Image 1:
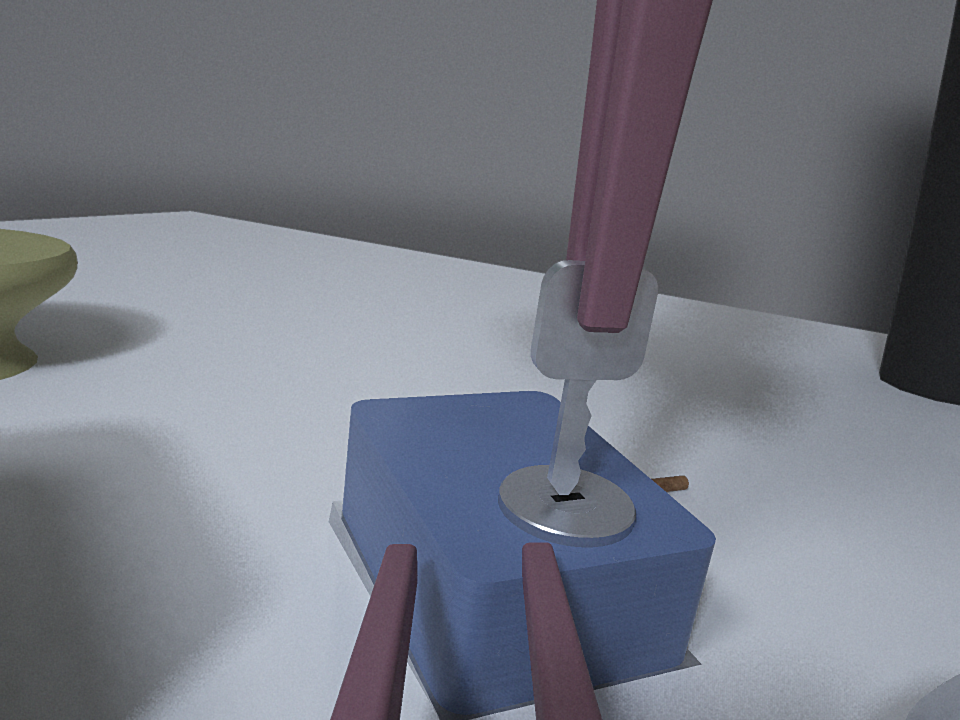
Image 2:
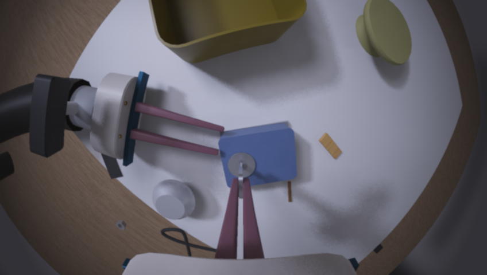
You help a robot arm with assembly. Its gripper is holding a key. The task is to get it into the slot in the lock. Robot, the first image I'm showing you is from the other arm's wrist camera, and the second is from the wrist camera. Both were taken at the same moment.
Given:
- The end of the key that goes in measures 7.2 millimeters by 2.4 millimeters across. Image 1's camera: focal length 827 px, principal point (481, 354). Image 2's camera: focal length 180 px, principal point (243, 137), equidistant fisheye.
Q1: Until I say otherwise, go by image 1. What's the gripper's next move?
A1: Twist the key 8° counterclockwise, as seen from its rear end. Move the key 1.5 mm right and 1.0 mm away from the camera. Then push it straight in.
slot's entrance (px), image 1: (567, 497)
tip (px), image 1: (562, 492)
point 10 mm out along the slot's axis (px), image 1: (575, 457)
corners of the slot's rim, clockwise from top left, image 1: (549, 495), (579, 492), (585, 498), (556, 502)
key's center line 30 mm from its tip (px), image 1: (585, 366)
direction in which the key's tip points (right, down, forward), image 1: [-0.13, 0.93, 0.34]
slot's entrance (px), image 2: (241, 165)
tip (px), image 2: (241, 164)
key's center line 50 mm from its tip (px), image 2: (240, 188)
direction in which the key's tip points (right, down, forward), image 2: [-0.01, -0.25, 0.97]
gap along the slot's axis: 1.5 mm
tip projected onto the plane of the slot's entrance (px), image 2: (241, 164)
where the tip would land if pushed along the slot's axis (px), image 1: (560, 498)
